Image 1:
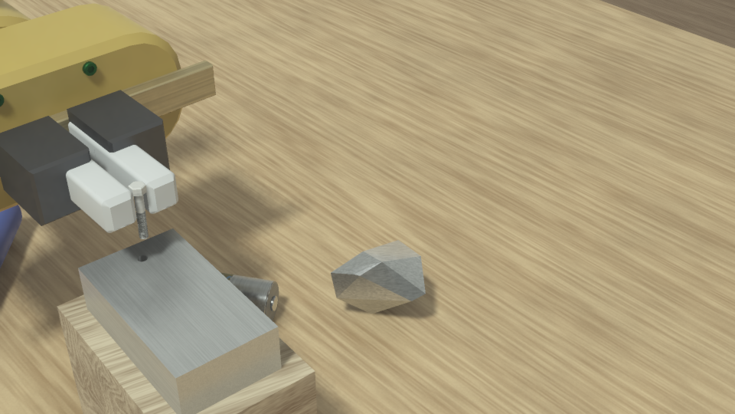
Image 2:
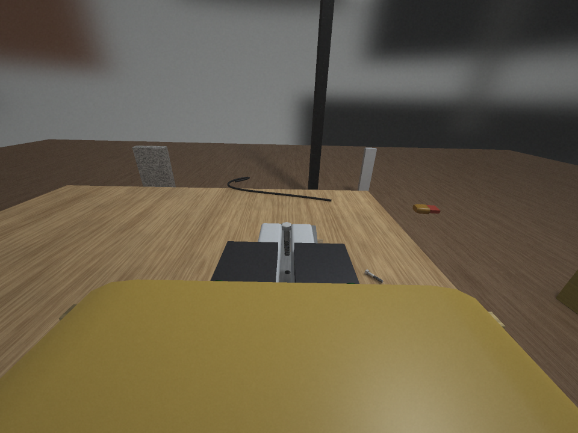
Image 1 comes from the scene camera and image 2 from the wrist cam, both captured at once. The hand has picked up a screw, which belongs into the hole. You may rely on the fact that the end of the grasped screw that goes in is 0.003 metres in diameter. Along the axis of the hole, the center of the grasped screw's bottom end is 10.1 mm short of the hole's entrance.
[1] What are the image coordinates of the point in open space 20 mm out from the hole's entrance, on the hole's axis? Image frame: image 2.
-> (288, 242)
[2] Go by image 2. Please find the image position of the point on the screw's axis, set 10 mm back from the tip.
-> (286, 239)
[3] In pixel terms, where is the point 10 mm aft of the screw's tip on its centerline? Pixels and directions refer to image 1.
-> (140, 210)
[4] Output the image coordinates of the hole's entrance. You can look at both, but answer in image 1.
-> (142, 258)
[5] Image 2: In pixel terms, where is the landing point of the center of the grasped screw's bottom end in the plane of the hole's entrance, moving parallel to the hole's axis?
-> (286, 269)
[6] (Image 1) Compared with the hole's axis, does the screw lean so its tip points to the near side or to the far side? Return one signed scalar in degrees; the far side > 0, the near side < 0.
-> -1.8
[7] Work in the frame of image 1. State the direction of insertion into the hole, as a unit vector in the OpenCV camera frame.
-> [0.01, 0.82, 0.57]
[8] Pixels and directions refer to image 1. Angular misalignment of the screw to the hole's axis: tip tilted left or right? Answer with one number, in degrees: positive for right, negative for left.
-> -1.7
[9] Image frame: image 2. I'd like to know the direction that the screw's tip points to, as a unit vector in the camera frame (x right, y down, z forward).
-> [0.02, 0.88, 0.47]
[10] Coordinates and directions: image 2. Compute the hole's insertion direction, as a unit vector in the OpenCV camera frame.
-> [-0.03, 0.89, 0.46]
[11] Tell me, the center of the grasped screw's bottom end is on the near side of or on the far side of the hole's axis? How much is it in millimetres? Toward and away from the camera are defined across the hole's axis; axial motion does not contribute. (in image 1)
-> 2.3 mm to the near side
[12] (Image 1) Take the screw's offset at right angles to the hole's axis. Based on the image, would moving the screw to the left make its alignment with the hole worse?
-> No
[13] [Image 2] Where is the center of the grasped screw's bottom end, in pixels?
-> (287, 254)
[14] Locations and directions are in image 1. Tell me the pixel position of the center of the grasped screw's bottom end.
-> (143, 236)
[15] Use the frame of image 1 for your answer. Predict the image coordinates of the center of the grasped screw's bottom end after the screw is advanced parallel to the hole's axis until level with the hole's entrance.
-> (148, 261)
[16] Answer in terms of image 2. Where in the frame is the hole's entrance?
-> (287, 272)
